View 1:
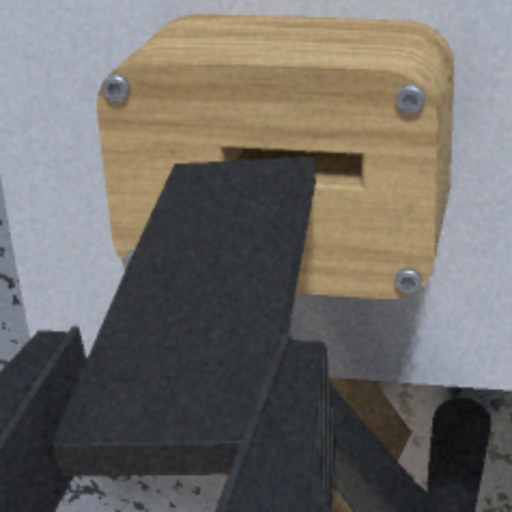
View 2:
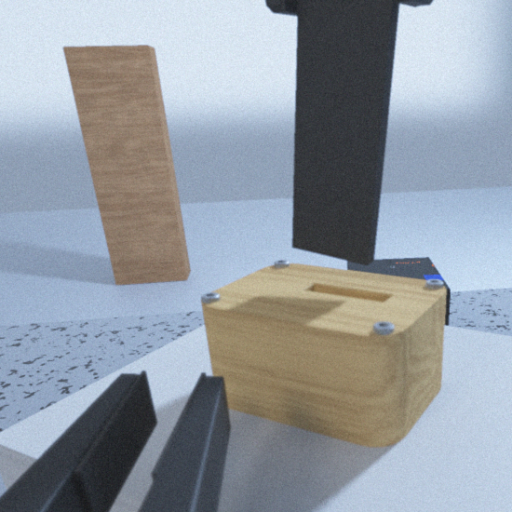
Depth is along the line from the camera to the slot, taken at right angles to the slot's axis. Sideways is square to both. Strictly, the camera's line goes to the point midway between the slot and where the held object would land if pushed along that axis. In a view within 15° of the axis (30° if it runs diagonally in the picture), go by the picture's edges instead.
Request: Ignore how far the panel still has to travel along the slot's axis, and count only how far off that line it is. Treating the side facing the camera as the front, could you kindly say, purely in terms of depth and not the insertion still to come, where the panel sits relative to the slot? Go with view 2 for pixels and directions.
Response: Behind it

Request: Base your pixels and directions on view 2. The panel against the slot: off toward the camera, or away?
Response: away

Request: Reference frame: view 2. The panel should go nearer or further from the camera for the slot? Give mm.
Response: Nearer, 6.5 mm.

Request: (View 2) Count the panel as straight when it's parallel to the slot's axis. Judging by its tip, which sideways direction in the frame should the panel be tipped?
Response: Right

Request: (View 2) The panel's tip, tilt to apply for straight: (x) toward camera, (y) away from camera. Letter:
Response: x

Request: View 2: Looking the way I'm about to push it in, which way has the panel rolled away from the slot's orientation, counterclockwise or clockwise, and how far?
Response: Counterclockwise, 2.6°.

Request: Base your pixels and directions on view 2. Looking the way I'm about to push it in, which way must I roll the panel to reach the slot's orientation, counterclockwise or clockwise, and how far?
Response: Clockwise, 2.6°.

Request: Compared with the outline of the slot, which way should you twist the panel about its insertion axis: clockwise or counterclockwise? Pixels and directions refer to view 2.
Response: Twist it clockwise.

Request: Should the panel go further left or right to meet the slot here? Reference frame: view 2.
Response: right

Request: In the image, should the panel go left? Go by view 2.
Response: No
